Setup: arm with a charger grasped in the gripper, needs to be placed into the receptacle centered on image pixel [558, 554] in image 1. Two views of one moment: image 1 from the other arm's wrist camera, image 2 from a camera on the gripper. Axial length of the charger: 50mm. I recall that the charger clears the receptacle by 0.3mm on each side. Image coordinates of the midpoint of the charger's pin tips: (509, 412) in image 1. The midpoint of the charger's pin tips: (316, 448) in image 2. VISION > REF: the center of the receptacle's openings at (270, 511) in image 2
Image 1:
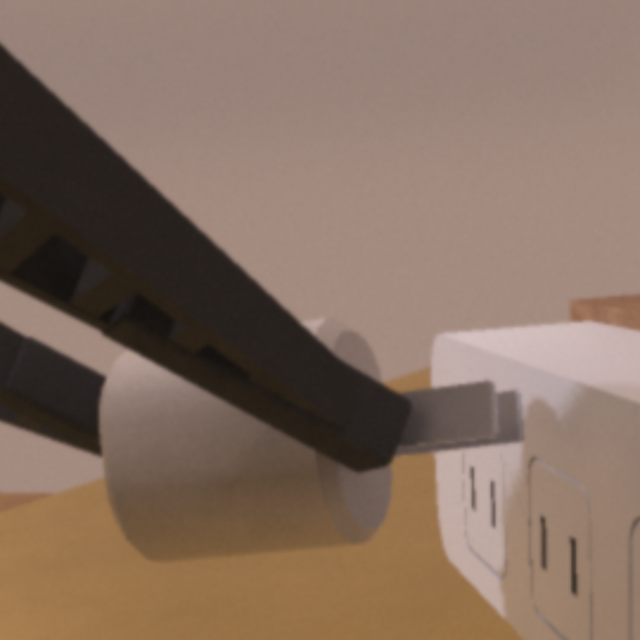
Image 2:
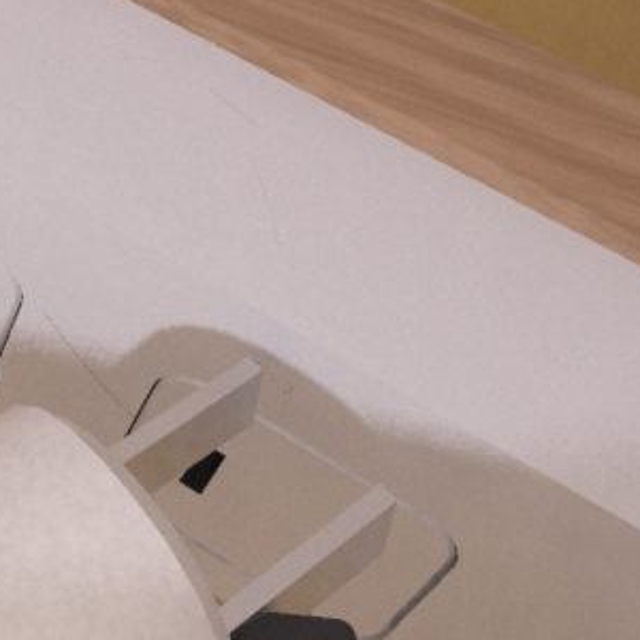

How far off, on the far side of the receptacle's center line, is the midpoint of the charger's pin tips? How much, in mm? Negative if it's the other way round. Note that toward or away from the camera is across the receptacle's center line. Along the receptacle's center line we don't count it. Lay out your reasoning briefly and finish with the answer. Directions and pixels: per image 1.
Image 1: tip at (509, 412), receptacle at (558, 554)
Image 2: tip at (316, 448), receptacle at (270, 511)
Let g be the gap along the axis, d the offset away from image 1's camera, and s the offset downward in image 1
s ≈ -17.5 mm
In image 1 it looks 4.1 mm out along the axis: 0.96 g + 0.27 d + 0.01 s = 4.1
In image 2 it looks 1.6 mm across the axis (right is positive): -1.0 d + 0.04 s = 1.6
Solving: g = 5.1 mm, d = -2.3 mm
Final answer: -2.3
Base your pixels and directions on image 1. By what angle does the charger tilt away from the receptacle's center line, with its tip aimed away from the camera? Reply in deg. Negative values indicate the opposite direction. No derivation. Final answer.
-28
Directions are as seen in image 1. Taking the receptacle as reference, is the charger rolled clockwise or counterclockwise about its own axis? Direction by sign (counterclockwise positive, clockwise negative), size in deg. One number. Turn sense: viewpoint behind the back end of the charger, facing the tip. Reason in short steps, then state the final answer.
Across its tip, its midline runs from (507, 385) to (511, 438)
Matched to the receptacle, that would run from (506, 385) to (513, 438)
So it's rolled about 14° counterclockwise
Final answer: 14
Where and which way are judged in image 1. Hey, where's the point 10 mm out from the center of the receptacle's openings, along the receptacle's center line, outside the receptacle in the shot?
(478, 562)
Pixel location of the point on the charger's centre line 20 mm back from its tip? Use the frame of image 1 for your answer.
(352, 431)
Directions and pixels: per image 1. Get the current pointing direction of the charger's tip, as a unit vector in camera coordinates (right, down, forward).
[0.93, -0.06, -0.36]
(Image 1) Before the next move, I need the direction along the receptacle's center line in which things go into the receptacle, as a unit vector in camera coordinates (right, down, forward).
[0.99, -0.11, 0.11]
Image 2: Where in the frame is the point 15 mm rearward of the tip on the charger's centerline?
(164, 559)
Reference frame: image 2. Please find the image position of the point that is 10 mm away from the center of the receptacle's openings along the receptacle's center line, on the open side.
(233, 617)
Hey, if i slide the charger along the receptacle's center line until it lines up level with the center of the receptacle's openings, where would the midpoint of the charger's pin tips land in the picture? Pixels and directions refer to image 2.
(334, 394)
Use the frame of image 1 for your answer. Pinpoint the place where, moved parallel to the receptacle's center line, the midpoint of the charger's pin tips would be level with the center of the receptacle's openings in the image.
(552, 408)
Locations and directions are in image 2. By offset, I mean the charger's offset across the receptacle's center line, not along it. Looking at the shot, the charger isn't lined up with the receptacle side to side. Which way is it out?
Right
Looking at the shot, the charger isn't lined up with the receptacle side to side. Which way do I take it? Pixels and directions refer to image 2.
Left
